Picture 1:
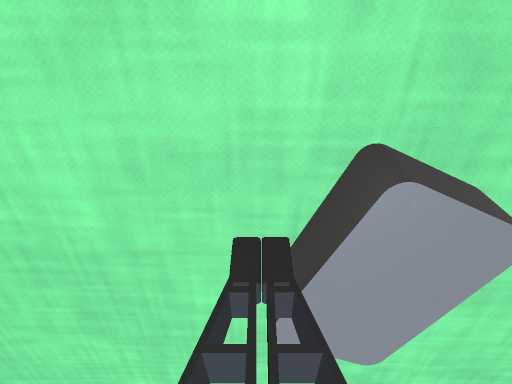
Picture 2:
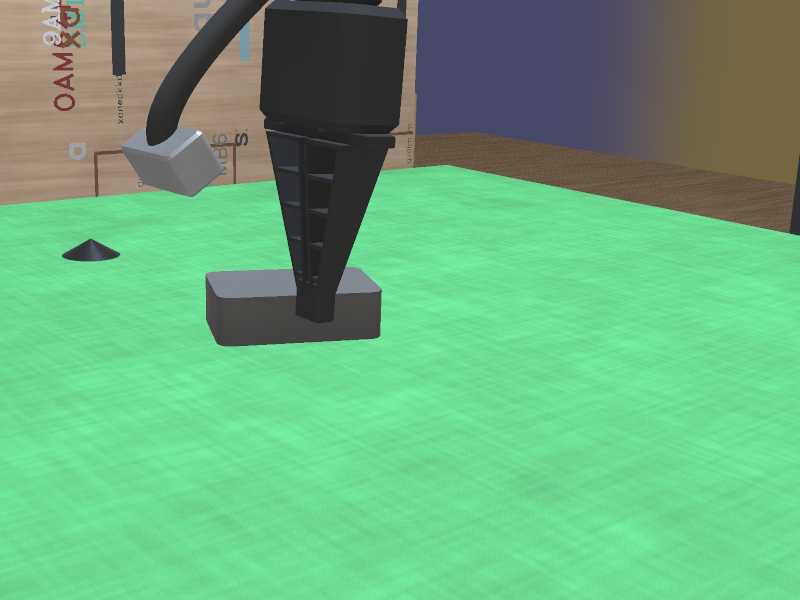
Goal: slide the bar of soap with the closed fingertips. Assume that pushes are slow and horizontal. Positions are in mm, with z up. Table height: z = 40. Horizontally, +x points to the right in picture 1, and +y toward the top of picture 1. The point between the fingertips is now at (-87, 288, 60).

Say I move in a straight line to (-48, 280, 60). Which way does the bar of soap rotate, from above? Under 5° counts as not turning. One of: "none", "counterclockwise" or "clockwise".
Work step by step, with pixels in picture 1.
The push goes from (261, 247) to (362, 262).
In picture 1, it goes mostly right.
The center of mass is at (371, 269). Projected to the push's height, it's at (376, 282).
The push's line passes above the center of mass.
Pushing right, above the center of mass, turns it clockwise.
Answer: clockwise

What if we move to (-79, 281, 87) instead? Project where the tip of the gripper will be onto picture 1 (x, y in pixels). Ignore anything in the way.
(287, 324)

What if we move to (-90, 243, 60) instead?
(253, 318)
